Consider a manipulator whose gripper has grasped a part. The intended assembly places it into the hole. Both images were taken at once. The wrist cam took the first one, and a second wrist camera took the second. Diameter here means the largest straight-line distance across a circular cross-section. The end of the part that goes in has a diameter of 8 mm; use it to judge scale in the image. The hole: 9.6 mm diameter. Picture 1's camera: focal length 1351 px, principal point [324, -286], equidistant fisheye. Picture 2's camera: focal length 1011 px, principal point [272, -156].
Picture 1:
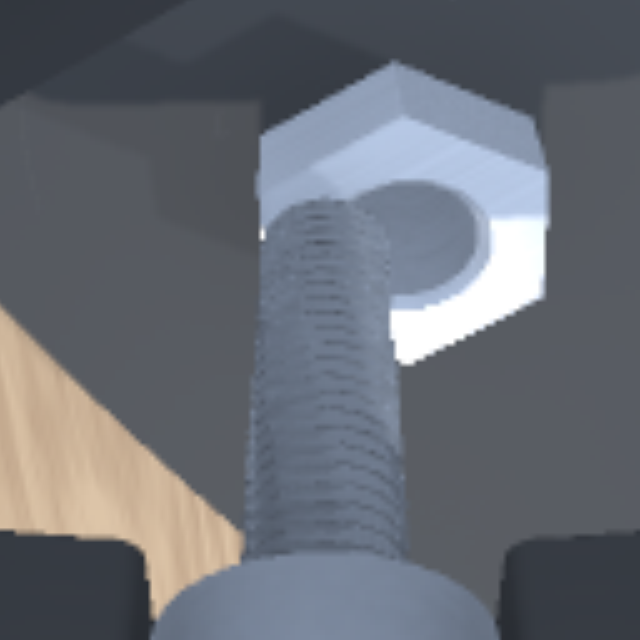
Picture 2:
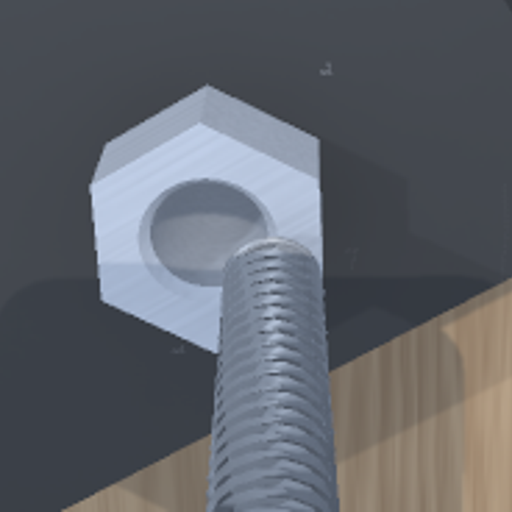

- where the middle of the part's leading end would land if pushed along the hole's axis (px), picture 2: [273, 262]
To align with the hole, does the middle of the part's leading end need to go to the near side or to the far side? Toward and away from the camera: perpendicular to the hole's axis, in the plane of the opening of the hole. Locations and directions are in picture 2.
near side
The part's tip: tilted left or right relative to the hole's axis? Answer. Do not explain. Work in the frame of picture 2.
left
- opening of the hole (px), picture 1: [405, 248]
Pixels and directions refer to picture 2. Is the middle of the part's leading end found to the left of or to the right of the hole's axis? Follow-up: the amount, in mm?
5 mm right
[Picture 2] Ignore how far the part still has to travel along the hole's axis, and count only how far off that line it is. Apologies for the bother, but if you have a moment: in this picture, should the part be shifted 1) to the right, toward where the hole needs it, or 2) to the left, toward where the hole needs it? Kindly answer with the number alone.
2
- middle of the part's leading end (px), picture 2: [272, 276]
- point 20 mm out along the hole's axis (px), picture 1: [436, 478]
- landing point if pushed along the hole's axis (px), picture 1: [324, 228]
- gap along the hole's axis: 2 mm
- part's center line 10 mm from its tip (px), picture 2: [272, 374]
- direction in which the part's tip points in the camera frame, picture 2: [0.00, -0.26, 0.97]
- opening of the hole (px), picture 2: [208, 241]
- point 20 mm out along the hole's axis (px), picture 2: [177, 443]
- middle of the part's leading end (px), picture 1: [325, 245]
